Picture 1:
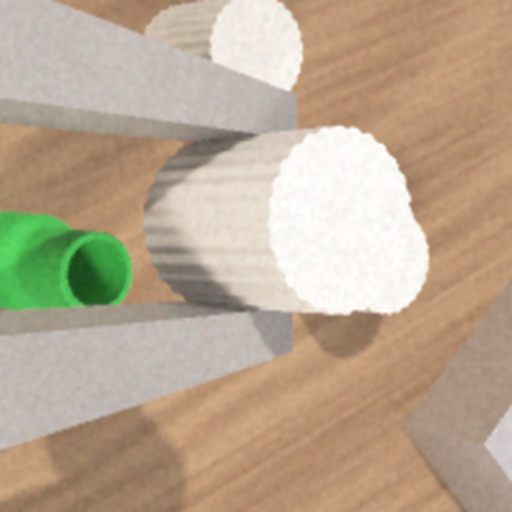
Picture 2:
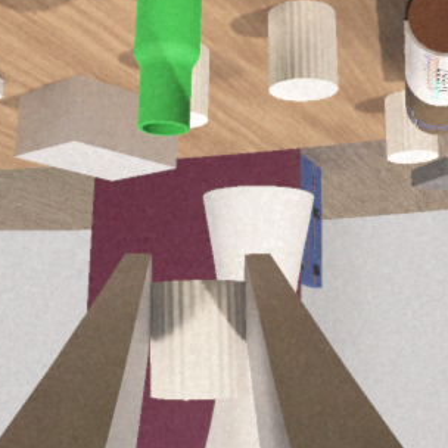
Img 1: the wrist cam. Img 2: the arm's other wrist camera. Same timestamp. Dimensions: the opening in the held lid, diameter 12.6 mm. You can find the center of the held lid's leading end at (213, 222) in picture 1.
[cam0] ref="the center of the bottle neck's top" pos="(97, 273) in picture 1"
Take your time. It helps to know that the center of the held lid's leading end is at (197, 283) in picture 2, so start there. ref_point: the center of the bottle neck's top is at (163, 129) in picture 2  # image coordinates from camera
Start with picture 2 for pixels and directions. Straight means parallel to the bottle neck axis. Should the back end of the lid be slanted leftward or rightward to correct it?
It should be slanted leftward.
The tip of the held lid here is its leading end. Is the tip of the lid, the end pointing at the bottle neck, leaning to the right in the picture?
No
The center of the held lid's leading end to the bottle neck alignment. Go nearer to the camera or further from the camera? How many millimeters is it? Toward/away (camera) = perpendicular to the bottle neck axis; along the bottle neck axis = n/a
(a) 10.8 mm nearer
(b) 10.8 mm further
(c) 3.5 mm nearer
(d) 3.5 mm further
d
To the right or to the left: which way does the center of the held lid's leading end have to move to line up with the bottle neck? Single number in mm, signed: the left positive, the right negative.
7.6
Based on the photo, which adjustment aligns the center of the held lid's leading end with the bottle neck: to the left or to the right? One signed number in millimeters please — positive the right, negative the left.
-7.6
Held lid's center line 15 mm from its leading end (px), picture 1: (300, 221)
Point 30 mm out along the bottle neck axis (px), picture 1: (229, 292)
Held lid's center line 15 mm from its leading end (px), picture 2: (199, 361)
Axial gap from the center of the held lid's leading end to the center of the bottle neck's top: 31.3 mm
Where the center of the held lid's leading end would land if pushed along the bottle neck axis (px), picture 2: (201, 125)
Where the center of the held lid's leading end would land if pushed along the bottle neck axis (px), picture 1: (76, 212)
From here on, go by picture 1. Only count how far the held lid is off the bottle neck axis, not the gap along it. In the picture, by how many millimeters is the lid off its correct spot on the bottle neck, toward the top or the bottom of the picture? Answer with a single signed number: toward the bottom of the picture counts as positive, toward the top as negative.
-7.4 mm
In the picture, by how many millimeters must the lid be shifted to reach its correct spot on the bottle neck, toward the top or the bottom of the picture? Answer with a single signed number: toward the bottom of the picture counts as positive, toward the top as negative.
+7.4 mm
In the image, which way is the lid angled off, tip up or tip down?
Tip down
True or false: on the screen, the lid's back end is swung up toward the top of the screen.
True
